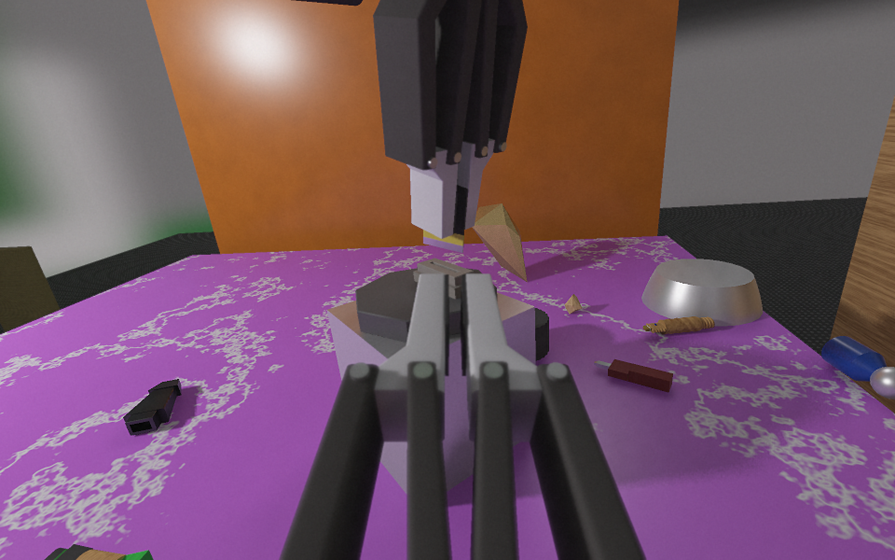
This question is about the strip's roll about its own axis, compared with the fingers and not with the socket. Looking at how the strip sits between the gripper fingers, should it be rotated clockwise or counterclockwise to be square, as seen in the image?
Clockwise
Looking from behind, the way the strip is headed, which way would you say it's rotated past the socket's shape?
Counterclockwise.
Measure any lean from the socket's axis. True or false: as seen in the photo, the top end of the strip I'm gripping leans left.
False
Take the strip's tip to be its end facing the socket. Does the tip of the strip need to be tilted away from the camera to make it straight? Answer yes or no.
no
